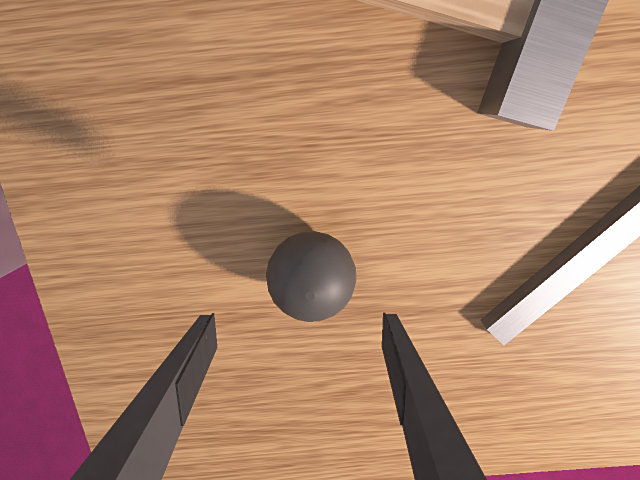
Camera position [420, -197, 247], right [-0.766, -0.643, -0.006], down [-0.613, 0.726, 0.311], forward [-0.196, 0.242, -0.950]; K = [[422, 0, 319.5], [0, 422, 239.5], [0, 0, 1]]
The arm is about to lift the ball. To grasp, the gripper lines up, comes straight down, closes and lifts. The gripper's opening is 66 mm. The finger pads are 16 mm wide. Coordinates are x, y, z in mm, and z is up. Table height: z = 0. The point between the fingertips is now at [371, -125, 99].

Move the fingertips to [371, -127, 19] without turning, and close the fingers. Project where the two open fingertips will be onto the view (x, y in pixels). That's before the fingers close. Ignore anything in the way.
[251, 257] and [366, 257]

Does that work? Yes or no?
Yes

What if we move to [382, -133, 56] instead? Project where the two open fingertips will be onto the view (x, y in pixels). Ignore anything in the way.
[229, 261] and [365, 261]

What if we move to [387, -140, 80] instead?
[217, 261] and [372, 261]
